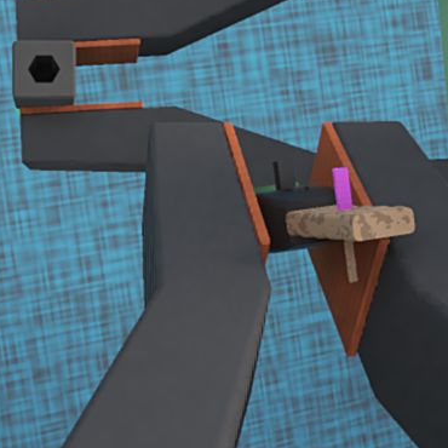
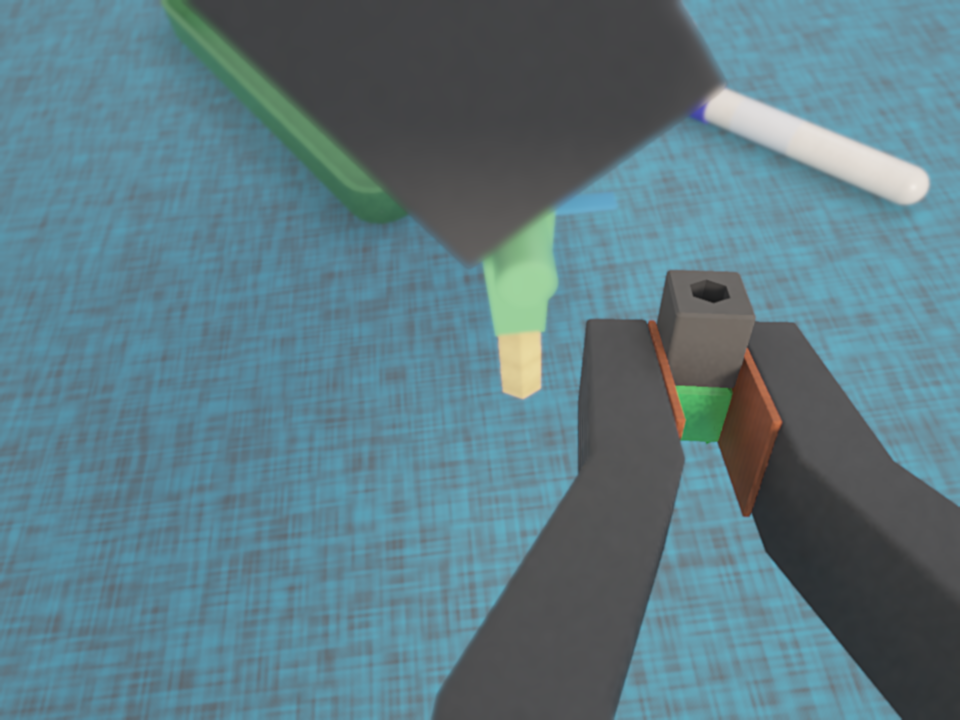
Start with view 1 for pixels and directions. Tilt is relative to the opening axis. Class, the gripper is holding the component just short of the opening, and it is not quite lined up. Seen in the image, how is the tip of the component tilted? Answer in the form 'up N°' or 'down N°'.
up 3°
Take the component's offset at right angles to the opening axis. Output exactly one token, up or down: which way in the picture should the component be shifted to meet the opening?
up
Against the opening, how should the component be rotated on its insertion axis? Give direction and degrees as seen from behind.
Clockwise 7°
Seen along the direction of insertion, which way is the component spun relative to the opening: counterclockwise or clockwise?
It's spun counterclockwise.
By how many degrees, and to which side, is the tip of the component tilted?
11° to the left
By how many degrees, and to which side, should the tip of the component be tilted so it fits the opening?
11° to the right
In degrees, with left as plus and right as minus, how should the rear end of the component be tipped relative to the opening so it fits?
+11°
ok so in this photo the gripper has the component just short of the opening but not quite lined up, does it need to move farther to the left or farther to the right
farther to the left
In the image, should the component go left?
Yes
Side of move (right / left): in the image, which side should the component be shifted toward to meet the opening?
Left
